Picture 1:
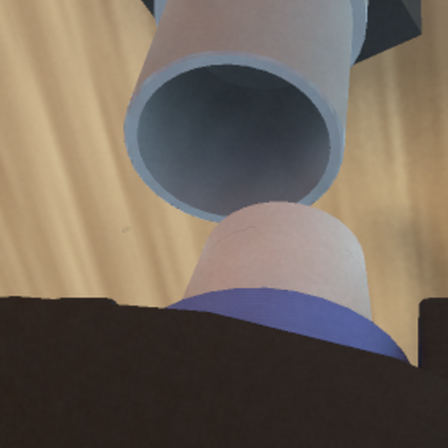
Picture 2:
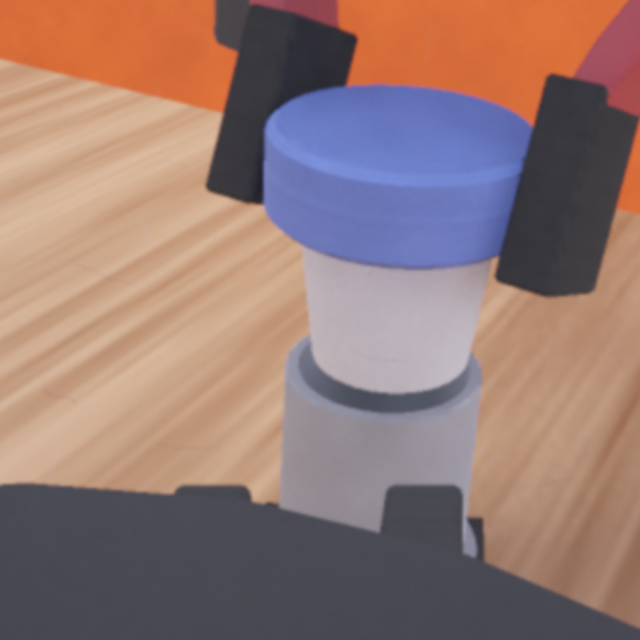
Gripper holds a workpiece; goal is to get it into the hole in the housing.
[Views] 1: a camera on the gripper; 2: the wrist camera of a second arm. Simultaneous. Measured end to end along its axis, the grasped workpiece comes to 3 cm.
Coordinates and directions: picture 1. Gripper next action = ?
Move the workpiece 8.3 mm left and 9.1 mm closer to the camera. Then slide it straight in.
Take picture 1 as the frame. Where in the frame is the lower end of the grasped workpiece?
(284, 263)
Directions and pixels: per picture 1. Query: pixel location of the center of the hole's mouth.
(234, 144)
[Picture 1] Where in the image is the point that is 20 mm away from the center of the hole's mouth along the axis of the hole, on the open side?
(209, 261)
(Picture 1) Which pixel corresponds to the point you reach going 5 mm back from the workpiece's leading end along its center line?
(280, 293)
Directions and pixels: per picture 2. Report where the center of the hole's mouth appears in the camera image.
(384, 365)
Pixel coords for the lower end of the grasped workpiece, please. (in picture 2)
(390, 351)
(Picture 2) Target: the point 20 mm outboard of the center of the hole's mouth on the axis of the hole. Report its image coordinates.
(395, 232)
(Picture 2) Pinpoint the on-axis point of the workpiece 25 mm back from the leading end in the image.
(404, 163)
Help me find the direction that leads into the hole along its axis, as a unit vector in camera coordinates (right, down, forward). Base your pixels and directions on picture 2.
[-0.10, 0.92, 0.38]
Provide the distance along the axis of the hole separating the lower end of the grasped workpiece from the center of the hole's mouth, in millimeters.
9.4 mm
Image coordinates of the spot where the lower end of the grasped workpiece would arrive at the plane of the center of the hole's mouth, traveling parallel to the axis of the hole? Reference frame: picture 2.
(385, 415)
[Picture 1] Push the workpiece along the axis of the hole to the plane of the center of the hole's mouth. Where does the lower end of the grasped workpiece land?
(291, 210)
